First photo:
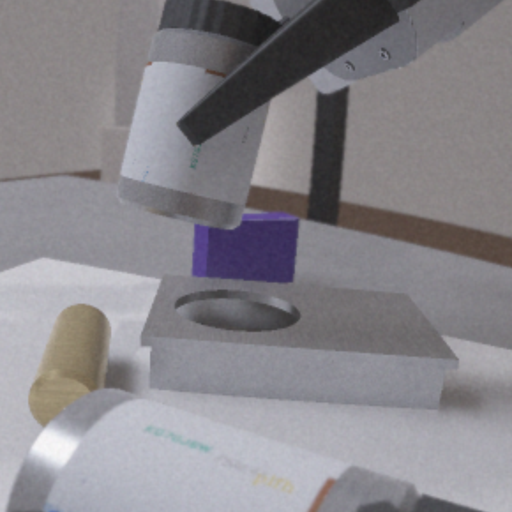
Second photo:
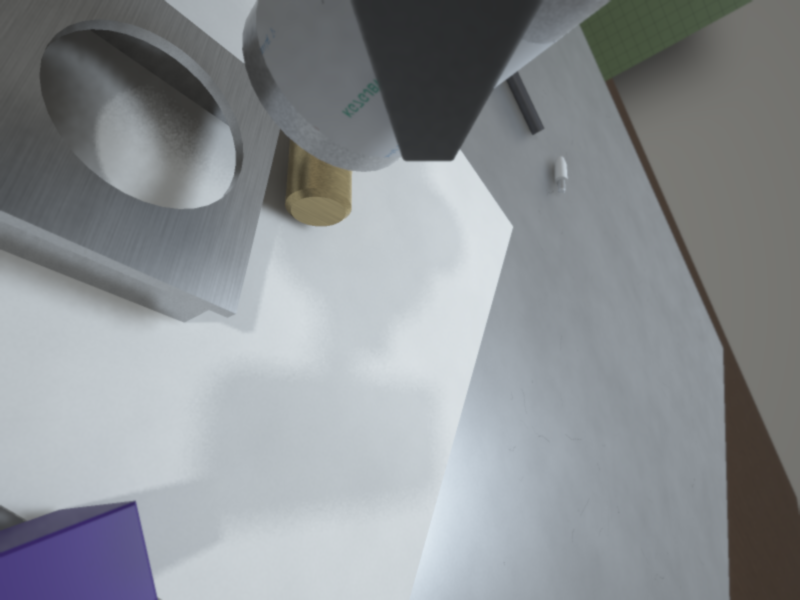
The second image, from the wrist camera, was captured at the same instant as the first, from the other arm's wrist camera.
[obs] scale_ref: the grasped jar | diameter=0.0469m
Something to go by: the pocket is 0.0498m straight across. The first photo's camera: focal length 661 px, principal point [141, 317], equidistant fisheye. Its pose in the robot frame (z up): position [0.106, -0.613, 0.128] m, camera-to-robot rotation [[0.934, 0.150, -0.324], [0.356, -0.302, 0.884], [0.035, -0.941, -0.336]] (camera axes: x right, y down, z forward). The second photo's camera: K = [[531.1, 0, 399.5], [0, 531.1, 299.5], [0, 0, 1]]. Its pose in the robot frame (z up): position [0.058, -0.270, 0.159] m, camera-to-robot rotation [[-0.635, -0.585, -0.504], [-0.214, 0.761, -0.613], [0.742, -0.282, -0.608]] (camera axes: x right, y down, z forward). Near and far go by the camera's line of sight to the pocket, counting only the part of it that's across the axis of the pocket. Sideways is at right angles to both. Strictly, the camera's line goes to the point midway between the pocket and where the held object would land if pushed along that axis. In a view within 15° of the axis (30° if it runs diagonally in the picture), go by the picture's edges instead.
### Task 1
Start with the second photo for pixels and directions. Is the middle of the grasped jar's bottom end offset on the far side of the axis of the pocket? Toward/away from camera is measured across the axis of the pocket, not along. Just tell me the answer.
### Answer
Yes

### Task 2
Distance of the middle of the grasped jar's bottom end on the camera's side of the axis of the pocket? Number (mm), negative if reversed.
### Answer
-14.6

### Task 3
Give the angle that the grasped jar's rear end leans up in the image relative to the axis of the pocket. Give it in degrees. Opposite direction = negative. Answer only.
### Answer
7

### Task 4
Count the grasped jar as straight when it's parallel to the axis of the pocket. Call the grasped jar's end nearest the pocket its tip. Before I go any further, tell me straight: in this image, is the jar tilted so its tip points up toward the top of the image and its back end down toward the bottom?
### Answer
No

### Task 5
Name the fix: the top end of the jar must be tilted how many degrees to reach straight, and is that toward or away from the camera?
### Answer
10 degrees away from the camera

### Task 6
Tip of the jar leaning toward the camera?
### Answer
No

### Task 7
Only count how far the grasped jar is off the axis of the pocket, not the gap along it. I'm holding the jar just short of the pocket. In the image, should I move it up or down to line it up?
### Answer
up

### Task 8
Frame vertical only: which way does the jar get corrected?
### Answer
Toward the top

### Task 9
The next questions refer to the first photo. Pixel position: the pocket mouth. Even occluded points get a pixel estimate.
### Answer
[237, 308]

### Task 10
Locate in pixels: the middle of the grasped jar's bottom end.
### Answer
[176, 214]

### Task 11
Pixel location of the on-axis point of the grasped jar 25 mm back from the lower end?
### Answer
[192, 148]

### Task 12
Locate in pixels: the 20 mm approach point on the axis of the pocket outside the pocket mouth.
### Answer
[241, 259]

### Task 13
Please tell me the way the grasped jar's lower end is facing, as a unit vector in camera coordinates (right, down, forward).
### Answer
[-0.23, 0.94, 0.24]

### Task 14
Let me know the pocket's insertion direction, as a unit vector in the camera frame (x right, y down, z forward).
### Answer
[-0.03, 0.94, 0.34]

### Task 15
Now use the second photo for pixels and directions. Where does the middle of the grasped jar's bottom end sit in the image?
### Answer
[333, 85]

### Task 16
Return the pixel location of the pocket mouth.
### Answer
[155, 115]

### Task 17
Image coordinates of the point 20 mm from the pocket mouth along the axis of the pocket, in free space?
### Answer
[196, 71]

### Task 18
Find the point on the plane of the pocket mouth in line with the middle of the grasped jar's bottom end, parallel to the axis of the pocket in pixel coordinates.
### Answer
[246, 153]

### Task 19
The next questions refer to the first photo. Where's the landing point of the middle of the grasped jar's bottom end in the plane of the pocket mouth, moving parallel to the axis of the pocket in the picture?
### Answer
[172, 309]

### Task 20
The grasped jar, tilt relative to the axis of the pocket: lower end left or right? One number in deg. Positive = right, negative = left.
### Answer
-10

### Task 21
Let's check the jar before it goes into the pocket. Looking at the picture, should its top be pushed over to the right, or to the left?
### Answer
Left
